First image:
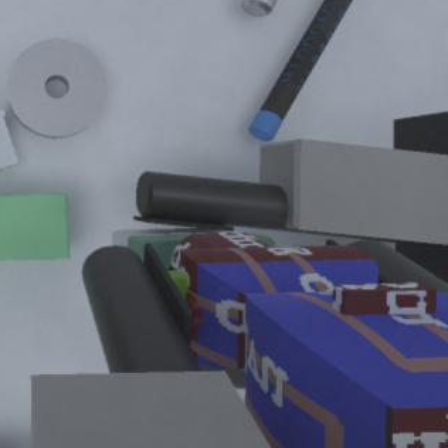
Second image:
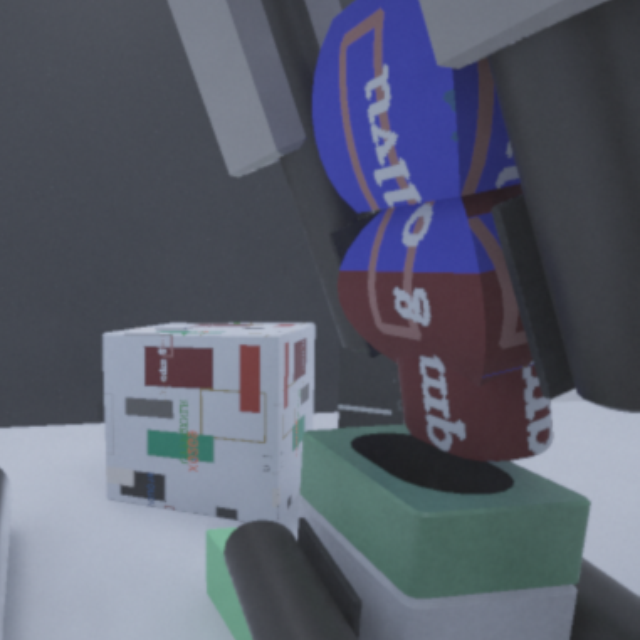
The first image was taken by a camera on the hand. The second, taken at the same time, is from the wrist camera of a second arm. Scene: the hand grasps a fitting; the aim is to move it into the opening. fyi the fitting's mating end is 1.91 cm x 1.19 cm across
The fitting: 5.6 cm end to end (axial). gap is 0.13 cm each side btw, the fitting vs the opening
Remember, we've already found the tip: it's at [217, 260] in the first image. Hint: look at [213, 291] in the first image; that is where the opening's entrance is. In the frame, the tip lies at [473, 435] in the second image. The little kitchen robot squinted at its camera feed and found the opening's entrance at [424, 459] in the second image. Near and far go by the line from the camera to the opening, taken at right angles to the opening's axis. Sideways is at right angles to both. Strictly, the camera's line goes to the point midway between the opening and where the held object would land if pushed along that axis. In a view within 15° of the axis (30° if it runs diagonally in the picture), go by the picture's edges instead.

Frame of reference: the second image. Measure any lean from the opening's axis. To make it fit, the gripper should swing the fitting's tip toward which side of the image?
Left
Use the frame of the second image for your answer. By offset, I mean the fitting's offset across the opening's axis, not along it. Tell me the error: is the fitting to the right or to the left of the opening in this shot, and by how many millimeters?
To the right, 5 millimeters
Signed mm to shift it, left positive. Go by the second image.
5 mm
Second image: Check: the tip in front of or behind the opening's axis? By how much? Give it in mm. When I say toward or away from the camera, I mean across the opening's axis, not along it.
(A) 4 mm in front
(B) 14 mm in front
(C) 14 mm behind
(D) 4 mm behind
D
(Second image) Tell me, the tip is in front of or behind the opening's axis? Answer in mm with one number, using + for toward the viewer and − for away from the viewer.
-4
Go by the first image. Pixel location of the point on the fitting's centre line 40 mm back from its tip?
[366, 372]
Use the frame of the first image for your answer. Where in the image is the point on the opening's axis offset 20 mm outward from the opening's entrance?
[270, 316]
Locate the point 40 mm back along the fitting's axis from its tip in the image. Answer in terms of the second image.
[441, 118]
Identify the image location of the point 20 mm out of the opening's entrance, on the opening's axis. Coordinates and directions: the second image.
[440, 306]
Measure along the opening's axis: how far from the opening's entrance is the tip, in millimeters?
3 mm
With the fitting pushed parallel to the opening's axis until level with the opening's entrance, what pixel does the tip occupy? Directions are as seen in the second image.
[470, 456]
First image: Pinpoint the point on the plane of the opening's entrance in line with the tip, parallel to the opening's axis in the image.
[210, 258]
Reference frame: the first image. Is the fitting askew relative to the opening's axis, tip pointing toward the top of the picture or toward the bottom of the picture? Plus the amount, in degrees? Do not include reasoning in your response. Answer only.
Up, 11 degrees
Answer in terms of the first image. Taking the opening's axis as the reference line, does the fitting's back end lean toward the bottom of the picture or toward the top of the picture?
Down
